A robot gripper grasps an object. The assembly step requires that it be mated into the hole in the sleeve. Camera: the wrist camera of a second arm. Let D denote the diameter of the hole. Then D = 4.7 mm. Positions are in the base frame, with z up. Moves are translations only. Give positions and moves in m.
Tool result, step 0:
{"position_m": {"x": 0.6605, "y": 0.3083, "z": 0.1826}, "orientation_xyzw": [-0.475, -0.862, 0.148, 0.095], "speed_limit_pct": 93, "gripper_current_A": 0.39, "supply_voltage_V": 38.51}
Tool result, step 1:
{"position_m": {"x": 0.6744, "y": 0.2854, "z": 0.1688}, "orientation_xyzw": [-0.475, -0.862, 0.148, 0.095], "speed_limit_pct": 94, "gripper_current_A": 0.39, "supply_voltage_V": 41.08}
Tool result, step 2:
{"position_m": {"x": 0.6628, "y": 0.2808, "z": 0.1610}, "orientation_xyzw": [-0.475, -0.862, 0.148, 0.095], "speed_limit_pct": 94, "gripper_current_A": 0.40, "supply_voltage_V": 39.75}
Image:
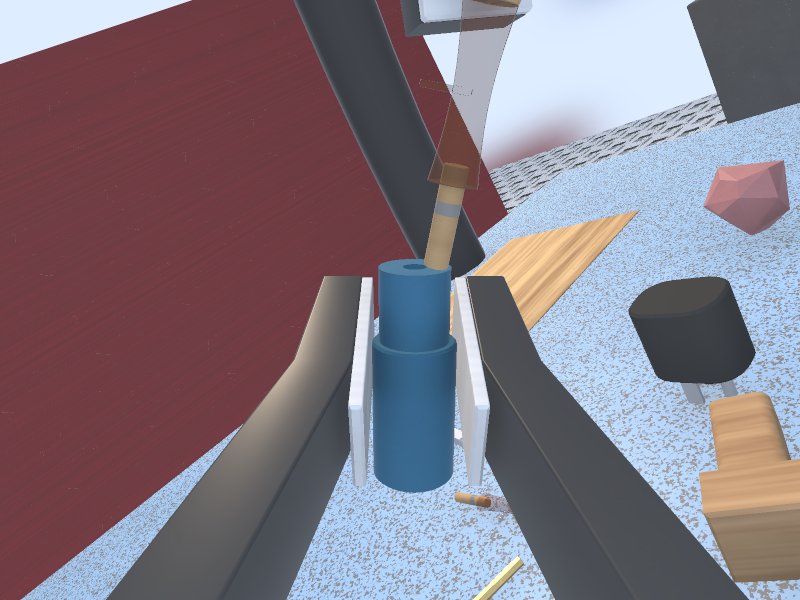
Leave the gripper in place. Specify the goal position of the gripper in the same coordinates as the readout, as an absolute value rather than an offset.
{"x": 0.6628, "y": 0.2808, "z": 0.1610}

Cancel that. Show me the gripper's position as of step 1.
{"x": 0.6744, "y": 0.2854, "z": 0.1688}
